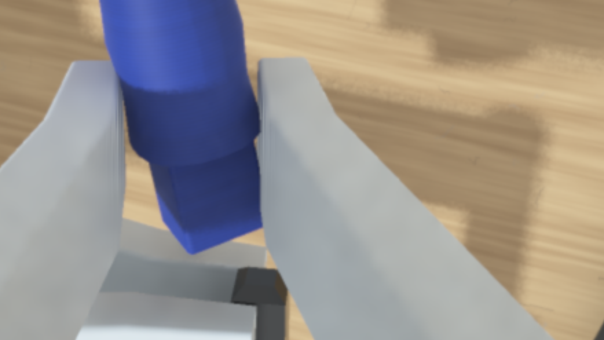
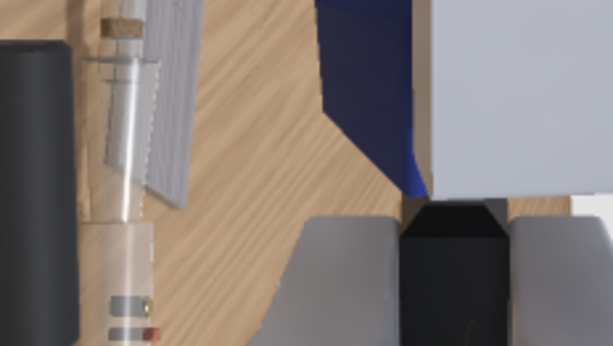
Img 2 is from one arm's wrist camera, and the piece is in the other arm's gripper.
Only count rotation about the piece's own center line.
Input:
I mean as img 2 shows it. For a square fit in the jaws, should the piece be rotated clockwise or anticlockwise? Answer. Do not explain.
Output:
Clockwise
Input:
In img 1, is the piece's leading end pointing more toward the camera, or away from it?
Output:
Away
